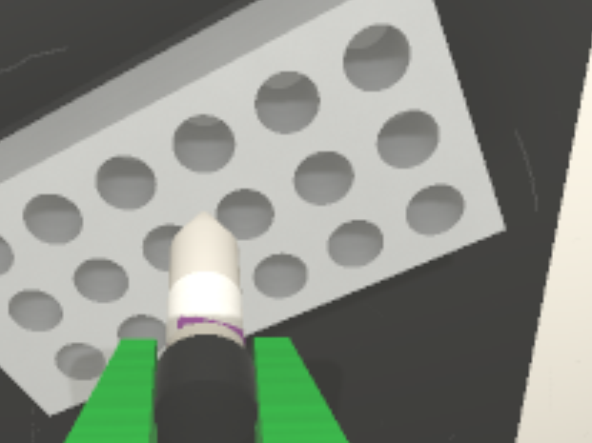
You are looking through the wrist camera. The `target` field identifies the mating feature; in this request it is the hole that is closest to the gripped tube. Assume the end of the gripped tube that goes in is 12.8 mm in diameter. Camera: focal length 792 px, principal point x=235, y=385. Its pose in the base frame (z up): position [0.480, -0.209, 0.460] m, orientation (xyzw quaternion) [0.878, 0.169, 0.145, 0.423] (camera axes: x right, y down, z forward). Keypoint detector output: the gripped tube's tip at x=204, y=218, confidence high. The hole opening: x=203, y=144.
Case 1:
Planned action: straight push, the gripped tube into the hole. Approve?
Yes. It's lined up and straight, so guide it straight in.
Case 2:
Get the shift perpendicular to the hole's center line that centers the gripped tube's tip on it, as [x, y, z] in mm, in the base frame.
[-0.1, 0.4, -0.1]
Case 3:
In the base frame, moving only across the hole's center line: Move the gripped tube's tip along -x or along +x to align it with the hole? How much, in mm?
0.1 mm -x
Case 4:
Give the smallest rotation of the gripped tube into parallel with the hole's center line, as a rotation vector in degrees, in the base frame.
[0, 0, 0]
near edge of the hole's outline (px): x=203, y=114
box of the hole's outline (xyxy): [172, 114, 235, 173]
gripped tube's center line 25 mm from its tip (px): x=204, y=295
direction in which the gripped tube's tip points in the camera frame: [-0.03, -0.69, 0.72]
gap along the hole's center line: 30.3 mm
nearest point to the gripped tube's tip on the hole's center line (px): x=204, y=217
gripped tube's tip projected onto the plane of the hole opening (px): x=203, y=146
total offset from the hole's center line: 0.4 mm
